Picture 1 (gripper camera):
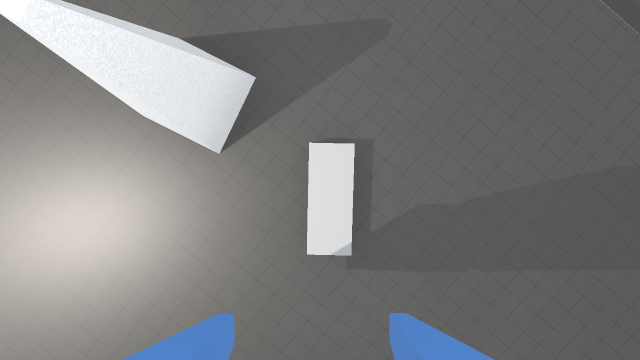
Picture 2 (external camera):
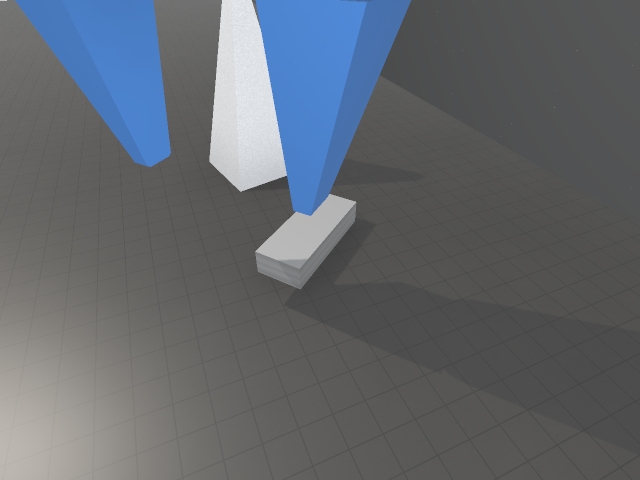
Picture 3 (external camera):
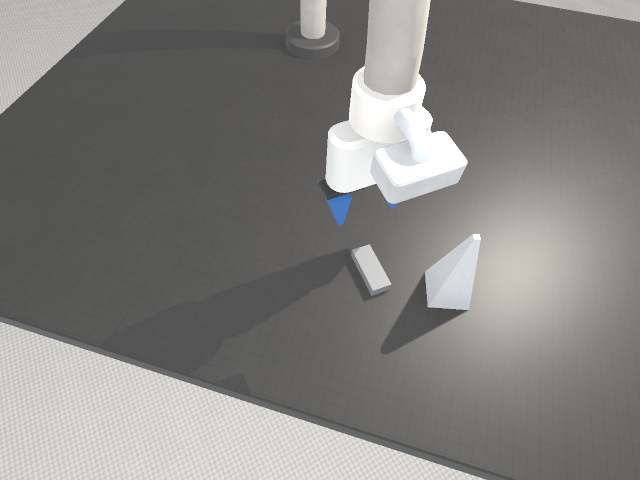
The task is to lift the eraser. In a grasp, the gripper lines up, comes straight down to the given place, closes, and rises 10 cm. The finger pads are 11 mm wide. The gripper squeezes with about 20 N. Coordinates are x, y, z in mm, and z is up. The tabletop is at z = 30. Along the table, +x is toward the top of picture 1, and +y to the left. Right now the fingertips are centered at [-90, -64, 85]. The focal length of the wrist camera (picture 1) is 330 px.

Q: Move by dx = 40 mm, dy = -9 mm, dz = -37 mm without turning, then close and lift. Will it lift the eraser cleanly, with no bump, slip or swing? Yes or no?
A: No

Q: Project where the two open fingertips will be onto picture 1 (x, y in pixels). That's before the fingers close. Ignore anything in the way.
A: [272, 205] and [393, 204]

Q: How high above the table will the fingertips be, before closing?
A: 18 mm
